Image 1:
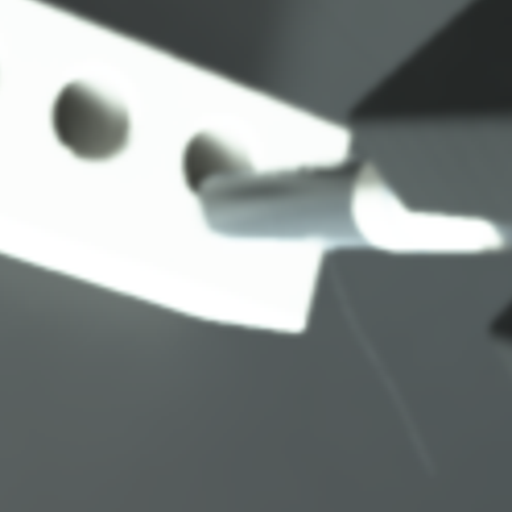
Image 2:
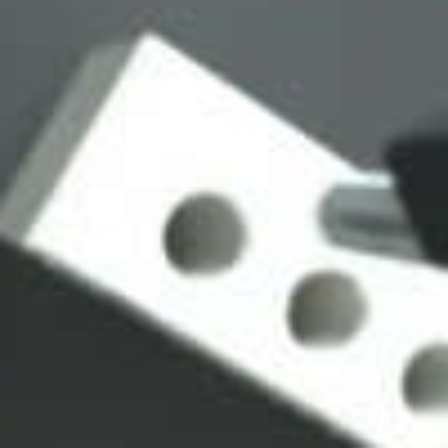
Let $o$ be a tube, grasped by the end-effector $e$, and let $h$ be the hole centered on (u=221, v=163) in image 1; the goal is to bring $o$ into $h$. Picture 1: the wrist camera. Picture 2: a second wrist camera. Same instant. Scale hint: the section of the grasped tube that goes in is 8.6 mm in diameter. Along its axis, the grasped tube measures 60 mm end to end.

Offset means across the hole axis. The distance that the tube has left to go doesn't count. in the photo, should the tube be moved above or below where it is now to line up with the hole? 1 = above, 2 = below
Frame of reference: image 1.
1
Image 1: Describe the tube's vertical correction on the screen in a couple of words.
Move it up
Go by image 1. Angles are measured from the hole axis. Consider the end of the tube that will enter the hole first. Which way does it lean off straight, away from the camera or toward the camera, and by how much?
Toward the camera, 3.0°
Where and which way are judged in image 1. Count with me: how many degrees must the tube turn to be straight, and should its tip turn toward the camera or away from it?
3.0 degrees, away from the camera.
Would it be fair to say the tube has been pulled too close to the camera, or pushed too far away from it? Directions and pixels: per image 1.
pulled
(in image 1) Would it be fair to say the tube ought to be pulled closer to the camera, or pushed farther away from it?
pushed
